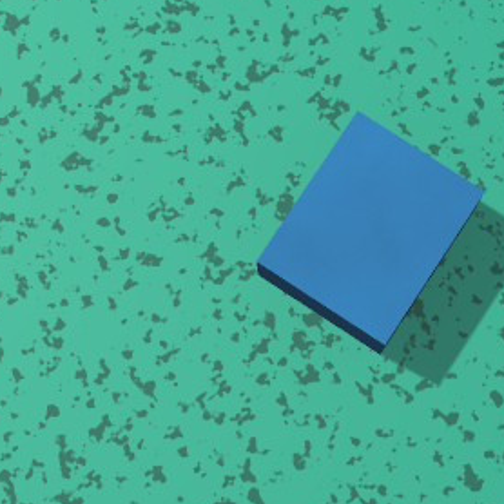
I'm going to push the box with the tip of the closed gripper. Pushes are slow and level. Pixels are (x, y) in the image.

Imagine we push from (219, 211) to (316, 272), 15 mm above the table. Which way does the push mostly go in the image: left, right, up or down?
right

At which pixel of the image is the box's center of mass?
(369, 234)

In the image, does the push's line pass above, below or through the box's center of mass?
Below it

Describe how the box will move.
It slides, and turns counterclockwise by about 25° (seen from above).
